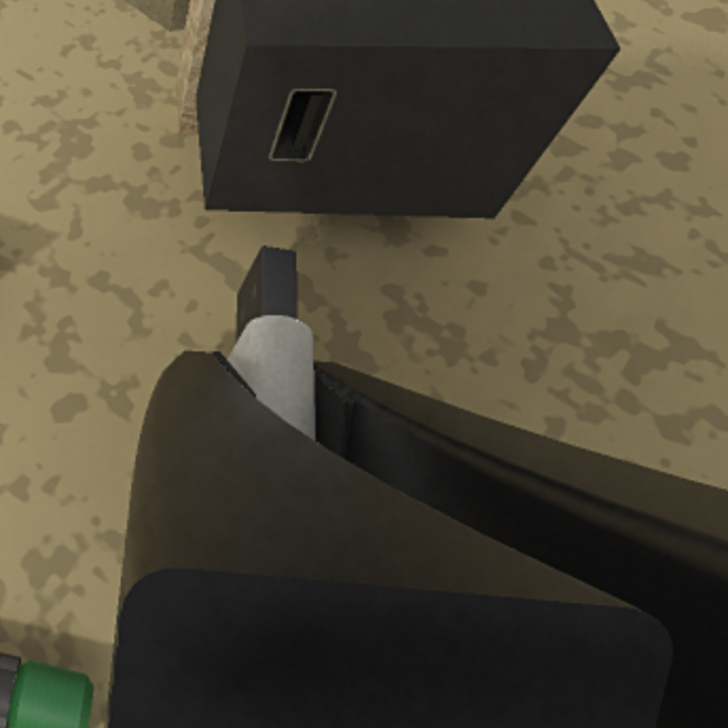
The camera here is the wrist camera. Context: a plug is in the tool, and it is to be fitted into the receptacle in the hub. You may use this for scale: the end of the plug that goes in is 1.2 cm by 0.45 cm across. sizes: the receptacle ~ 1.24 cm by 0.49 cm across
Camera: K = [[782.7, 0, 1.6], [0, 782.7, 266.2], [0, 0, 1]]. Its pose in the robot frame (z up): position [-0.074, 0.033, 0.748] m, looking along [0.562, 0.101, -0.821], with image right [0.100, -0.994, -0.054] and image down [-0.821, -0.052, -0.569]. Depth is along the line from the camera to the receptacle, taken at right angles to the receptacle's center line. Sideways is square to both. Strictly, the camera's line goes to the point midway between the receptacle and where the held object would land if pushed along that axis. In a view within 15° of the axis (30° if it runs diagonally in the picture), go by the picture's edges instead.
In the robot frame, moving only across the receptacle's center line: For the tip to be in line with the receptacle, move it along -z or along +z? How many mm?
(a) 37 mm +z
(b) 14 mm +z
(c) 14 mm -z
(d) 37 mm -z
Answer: b
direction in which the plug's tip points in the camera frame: [0.19, -0.81, 0.55]
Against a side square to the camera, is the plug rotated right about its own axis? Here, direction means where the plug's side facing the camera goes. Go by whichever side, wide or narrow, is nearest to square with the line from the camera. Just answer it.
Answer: yes
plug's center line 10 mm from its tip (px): [264, 336]
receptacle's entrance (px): [300, 126]
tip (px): [265, 272]
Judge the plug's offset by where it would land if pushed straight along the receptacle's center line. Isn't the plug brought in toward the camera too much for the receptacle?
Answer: No
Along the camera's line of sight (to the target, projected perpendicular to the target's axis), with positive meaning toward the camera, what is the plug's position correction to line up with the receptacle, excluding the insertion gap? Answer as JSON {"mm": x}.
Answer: {"mm": 12}
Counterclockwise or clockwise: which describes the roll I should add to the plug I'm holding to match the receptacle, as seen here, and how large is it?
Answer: Counterclockwise, 4.4°.
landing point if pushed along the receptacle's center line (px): [255, 194]
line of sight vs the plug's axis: 54.7°
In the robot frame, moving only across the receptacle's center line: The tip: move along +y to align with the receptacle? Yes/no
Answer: no
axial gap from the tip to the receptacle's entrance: 14 mm
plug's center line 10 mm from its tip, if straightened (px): [273, 337]
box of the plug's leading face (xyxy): [236, 243, 297, 298]
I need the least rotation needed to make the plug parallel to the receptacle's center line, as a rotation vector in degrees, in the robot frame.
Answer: [0, 0, 6]
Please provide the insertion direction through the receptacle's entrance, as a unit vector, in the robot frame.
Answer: [1.00, 0.02, 0.00]
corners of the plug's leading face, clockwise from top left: [261, 243], [297, 249], [268, 298], [236, 293]
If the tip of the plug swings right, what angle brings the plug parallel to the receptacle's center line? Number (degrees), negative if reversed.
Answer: -6.1
